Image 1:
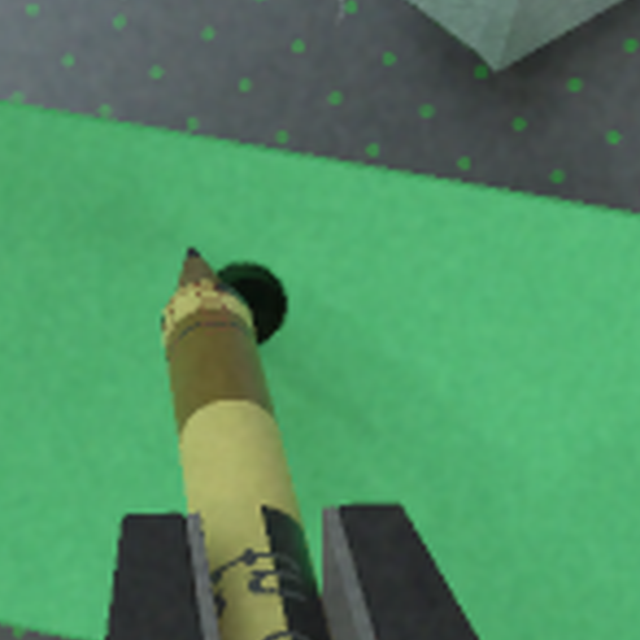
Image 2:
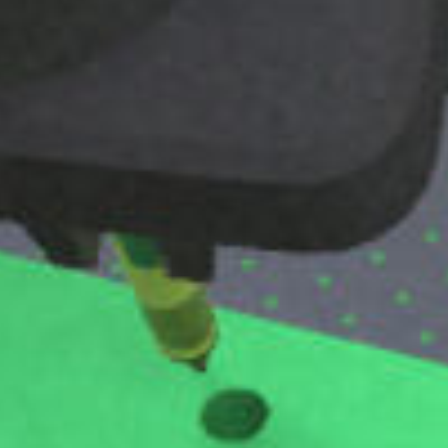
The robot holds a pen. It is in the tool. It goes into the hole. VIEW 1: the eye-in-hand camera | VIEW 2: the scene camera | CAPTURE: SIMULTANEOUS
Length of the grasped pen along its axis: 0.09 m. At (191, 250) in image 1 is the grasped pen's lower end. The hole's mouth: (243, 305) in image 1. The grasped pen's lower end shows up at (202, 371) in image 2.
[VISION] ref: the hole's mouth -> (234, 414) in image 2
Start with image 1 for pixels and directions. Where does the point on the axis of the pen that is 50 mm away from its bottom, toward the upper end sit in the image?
(239, 493)

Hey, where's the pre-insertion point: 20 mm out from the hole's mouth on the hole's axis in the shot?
(239, 299)

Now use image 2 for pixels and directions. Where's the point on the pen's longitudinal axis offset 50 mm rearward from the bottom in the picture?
(155, 257)

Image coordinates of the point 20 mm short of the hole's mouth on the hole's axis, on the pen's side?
(211, 307)

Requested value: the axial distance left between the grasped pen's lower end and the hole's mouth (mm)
1.2 mm

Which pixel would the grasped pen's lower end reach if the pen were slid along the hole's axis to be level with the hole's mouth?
(203, 377)

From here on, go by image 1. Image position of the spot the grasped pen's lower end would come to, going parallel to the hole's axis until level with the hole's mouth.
(192, 251)

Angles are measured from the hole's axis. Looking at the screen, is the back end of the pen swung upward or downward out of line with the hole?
downward

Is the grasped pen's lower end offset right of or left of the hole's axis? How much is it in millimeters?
Left, 5.0 mm

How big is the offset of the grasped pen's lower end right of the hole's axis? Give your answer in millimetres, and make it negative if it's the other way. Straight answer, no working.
-5.0

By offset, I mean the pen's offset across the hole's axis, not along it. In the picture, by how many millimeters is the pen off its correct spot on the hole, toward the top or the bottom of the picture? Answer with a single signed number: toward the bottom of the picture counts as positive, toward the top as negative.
-5.2 mm

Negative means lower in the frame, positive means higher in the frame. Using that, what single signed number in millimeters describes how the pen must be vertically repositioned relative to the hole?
-5.2 mm

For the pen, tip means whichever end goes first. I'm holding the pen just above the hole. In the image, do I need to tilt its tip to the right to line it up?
Yes

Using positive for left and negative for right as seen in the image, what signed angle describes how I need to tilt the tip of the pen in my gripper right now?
-6°

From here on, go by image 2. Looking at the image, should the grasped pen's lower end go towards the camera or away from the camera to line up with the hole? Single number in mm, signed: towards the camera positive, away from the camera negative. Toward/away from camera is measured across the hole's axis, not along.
6.7

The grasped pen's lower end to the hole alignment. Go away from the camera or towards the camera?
Towards
